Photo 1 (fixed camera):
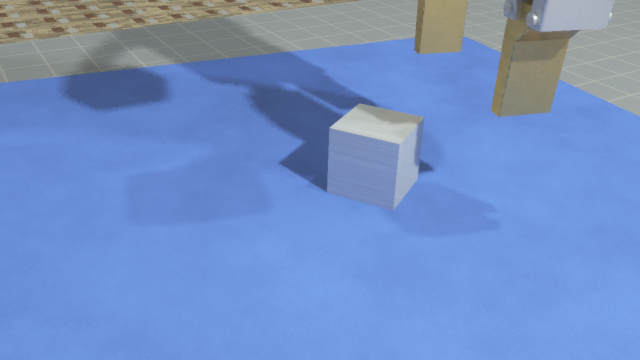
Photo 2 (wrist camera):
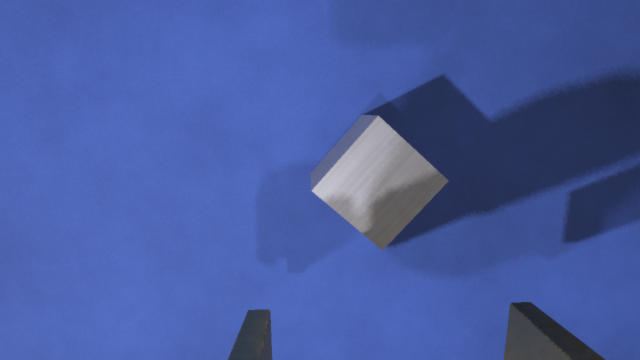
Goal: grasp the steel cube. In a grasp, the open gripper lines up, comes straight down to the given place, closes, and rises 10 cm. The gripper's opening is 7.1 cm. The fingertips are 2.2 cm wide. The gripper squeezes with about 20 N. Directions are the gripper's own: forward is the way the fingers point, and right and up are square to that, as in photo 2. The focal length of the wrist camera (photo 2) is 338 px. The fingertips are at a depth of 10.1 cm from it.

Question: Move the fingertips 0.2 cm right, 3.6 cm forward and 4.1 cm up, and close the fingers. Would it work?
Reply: Yes.
